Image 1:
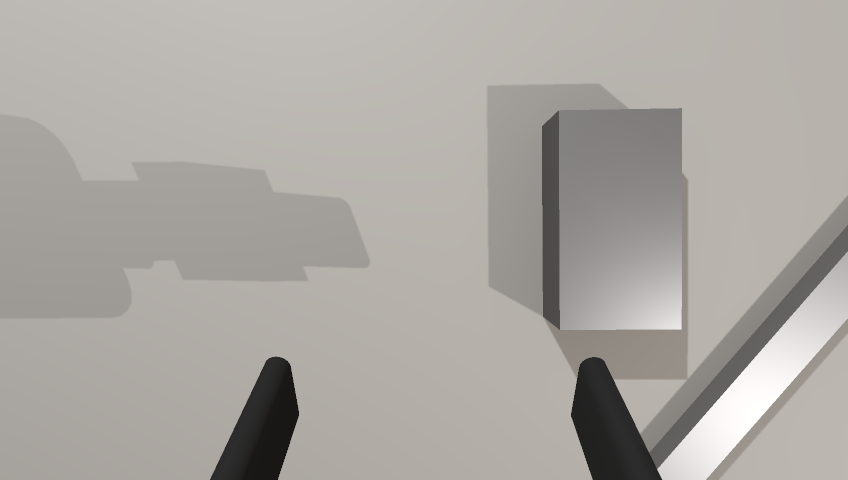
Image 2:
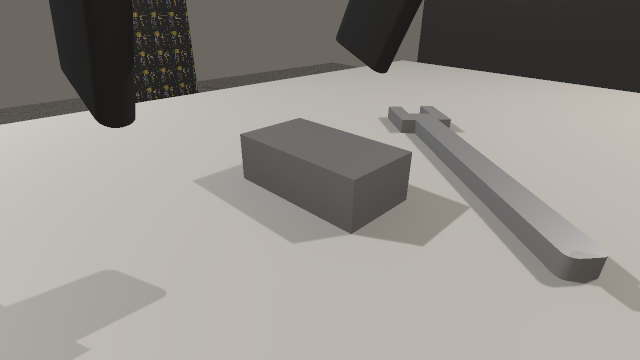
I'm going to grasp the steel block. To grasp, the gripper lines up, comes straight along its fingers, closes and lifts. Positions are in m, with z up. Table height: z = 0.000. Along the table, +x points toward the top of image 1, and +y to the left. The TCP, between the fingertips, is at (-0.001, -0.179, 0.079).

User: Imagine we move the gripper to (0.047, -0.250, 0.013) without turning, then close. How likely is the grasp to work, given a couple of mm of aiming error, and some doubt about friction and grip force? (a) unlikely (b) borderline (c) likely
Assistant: c

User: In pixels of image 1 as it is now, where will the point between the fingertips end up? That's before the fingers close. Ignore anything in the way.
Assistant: (606, 217)

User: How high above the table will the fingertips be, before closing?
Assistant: 0.013 m

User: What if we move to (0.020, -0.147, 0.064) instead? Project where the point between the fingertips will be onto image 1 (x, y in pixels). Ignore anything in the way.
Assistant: (327, 301)

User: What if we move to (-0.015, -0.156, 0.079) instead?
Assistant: (349, 439)

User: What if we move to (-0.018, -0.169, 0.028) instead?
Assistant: (408, 387)

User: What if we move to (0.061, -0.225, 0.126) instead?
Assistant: (708, 115)

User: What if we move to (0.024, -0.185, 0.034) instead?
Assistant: (448, 278)

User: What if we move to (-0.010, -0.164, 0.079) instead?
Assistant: (376, 417)
